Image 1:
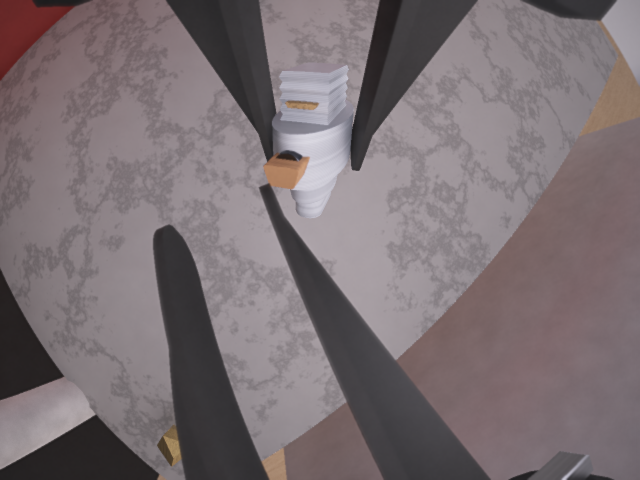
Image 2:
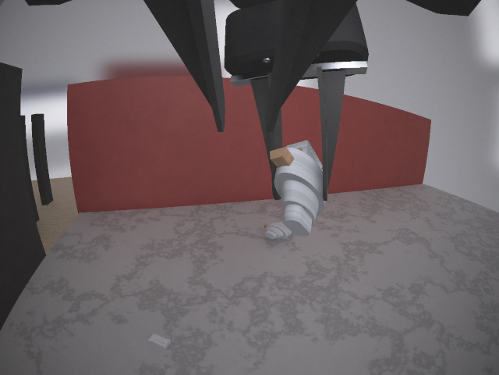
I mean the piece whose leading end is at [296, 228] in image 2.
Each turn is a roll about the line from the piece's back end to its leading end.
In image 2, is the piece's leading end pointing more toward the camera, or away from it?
toward

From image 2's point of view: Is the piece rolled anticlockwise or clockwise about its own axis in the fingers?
anticlockwise

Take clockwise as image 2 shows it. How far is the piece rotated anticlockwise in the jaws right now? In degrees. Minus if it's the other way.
+17

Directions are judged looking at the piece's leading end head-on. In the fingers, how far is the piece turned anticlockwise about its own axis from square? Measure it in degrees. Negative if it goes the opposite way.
+17

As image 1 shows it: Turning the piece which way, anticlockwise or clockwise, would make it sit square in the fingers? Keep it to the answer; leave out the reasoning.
anticlockwise
